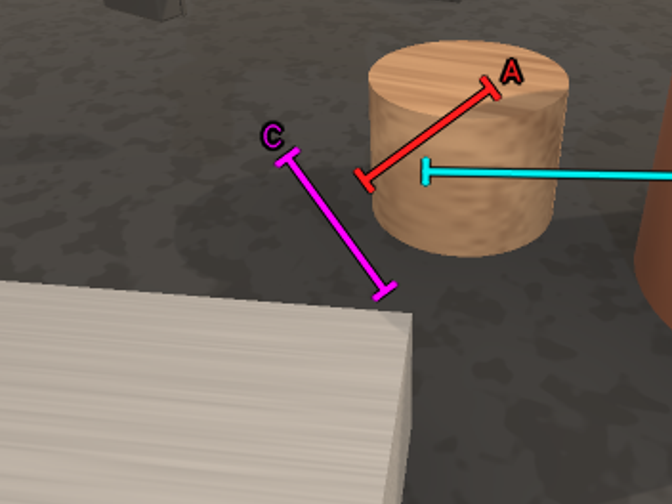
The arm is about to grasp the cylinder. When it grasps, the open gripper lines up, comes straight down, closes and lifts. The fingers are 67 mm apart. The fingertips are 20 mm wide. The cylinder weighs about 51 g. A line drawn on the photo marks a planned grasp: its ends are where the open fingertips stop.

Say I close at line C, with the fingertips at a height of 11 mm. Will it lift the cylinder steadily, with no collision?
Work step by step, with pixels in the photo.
Open fingertips: (287, 157) and (384, 291)
Way in: clear.
Between the pads: nothing. They close 6 mm to the side of it.
Answer: No
